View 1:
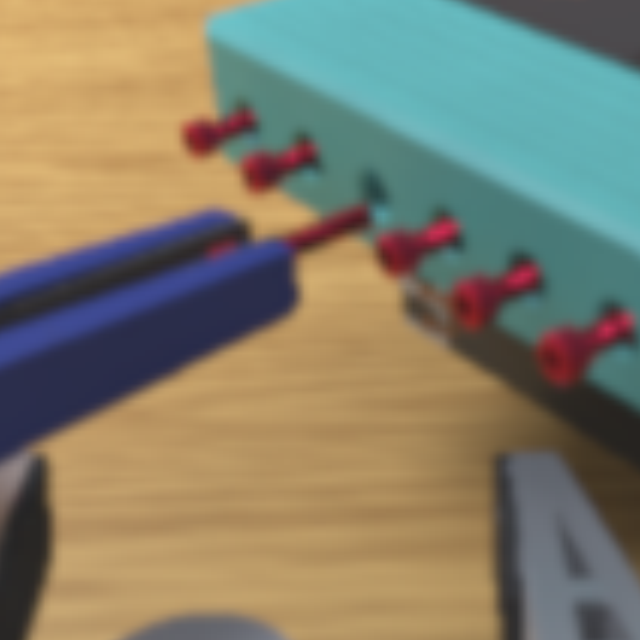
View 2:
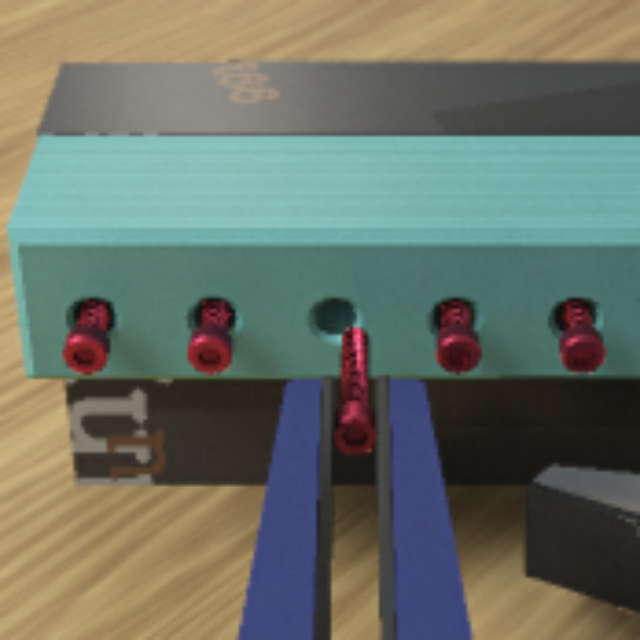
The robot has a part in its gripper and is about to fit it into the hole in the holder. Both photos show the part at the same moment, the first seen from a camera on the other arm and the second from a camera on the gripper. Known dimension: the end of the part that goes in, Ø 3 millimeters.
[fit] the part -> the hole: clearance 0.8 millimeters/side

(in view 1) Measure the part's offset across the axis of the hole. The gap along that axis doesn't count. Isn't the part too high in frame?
No
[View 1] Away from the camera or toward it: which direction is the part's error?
Toward the camera.
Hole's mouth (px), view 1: [373, 193]
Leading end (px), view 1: [367, 215]
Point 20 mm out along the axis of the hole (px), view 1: [205, 258]
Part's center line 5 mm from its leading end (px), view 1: [326, 231]
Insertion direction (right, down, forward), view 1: [0.82, -0.31, 0.49]
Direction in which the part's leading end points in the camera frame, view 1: [0.82, -0.31, 0.49]
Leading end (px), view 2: [355, 338]
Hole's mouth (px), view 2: [335, 320]
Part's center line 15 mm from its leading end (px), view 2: [355, 418]
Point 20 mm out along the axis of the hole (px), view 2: [333, 426]
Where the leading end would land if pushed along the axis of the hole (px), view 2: [355, 327]
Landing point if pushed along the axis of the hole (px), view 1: [385, 207]
